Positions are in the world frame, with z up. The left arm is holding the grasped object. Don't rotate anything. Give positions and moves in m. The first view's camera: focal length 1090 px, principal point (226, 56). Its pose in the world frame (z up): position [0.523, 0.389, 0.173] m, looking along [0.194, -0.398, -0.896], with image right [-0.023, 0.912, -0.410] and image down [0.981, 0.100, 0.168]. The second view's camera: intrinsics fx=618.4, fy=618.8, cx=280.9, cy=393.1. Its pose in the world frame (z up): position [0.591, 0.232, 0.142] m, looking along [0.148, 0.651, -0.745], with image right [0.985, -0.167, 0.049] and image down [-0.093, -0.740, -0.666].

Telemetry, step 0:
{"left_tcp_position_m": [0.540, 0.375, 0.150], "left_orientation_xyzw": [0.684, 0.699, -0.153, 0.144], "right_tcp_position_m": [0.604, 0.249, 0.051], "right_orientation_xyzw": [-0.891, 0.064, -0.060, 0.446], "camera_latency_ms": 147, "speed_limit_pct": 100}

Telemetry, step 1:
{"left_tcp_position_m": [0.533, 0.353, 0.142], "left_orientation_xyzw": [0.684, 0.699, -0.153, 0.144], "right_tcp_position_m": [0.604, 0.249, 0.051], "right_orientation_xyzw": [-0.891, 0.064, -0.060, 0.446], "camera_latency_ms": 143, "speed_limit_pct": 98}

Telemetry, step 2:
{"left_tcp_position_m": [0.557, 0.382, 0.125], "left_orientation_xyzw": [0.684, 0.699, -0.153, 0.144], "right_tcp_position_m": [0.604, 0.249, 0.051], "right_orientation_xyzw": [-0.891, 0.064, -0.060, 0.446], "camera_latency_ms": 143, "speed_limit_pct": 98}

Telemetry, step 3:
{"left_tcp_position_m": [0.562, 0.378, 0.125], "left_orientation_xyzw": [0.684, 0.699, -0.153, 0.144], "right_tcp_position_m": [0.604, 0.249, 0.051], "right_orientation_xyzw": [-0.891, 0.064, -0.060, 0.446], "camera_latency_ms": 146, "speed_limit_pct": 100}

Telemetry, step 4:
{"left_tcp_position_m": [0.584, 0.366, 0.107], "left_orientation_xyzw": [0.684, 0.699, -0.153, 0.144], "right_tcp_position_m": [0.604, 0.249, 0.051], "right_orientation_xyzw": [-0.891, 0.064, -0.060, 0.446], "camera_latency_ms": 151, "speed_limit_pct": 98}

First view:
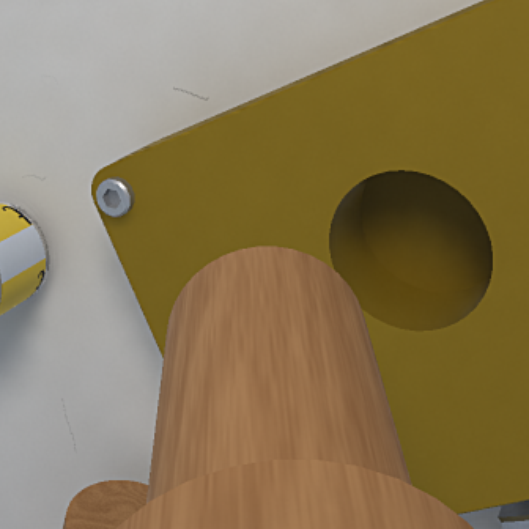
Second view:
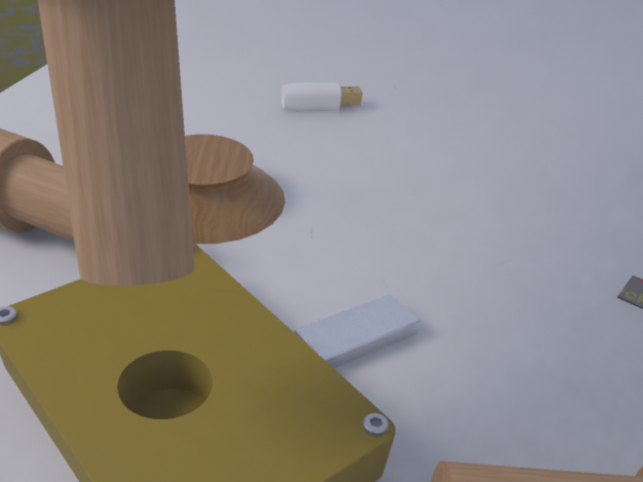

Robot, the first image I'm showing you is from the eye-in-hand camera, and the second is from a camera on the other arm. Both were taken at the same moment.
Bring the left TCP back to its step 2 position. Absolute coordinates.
[0.557, 0.382, 0.125]
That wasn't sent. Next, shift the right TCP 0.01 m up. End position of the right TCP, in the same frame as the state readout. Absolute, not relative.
[0.604, 0.249, 0.061]
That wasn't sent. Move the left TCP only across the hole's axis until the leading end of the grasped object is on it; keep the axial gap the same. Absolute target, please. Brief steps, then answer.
Now at [0.584, 0.366, 0.107]
Move by [0.002, 0.006, 0.000]
x: 0.584 + 0.002 = 0.586
y: 0.366 + 0.006 = 0.372
z: 0.107 + 0.000 = 0.107
=> [0.586, 0.372, 0.107]
